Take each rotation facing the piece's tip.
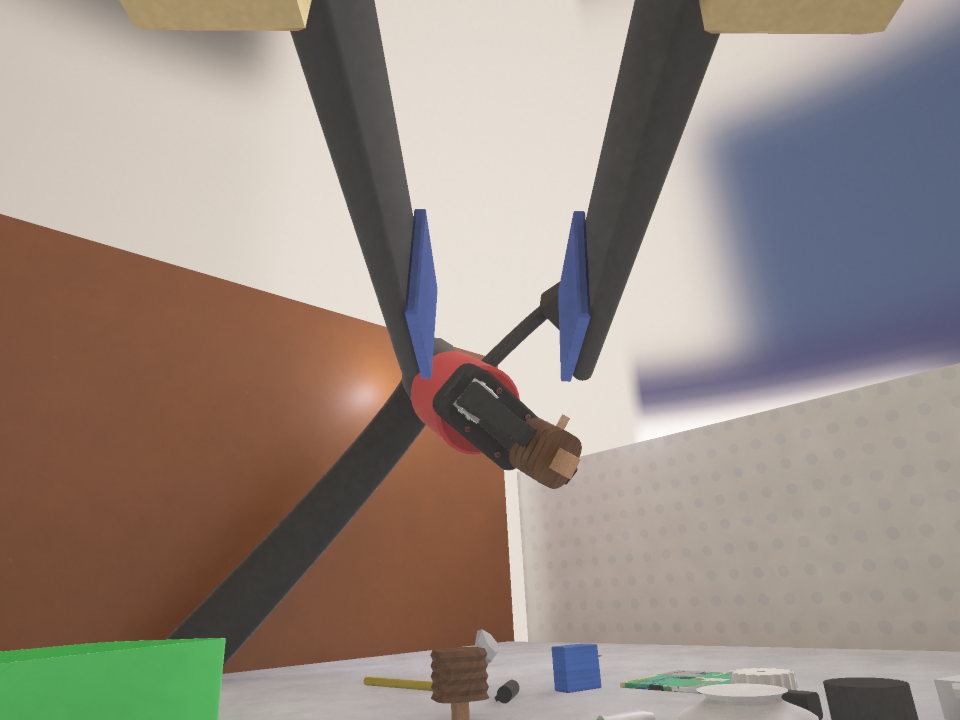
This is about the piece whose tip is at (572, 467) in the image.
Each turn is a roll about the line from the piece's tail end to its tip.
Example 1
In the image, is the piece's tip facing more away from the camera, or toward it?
toward

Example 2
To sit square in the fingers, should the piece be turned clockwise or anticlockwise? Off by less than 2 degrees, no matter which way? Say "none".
clockwise
